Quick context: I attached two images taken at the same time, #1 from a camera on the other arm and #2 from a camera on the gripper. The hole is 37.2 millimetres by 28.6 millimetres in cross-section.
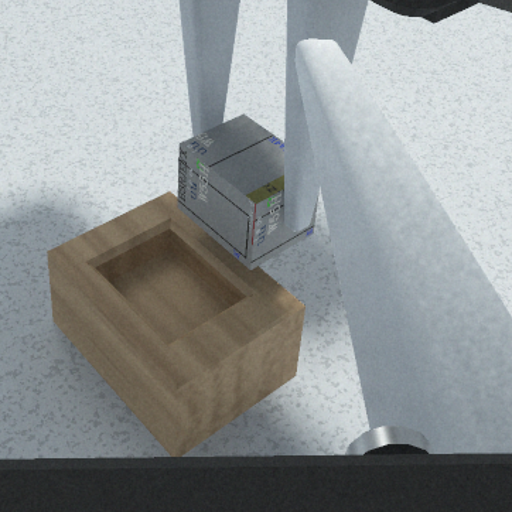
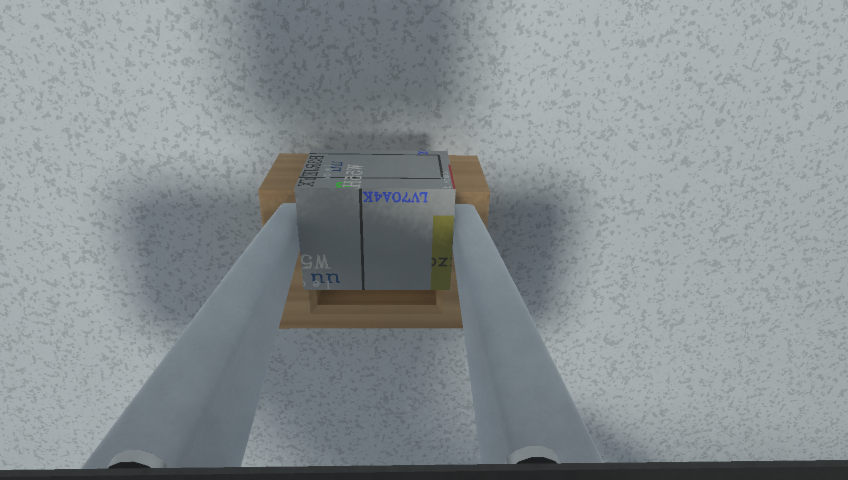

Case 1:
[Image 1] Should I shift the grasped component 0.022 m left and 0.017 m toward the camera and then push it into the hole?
Yes. It's already straight, so go ahead.
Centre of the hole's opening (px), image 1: [170, 277]
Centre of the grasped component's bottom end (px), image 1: [244, 220]
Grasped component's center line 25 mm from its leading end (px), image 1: [249, 156]
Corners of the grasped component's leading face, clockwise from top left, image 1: [177, 207], [239, 176], [313, 233], [250, 270]
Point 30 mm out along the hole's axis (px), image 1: [171, 200]
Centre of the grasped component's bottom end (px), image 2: [380, 196]
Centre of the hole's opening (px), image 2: [376, 269]
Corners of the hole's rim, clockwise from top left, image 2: [310, 225], [440, 226], [436, 308], [316, 308]
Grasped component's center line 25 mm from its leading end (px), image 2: [376, 241]
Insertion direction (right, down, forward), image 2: [-0.04, -0.47, 0.88]
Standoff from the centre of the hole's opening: 0.009 m
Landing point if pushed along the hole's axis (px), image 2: [381, 184]
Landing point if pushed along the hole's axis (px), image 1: [242, 241]
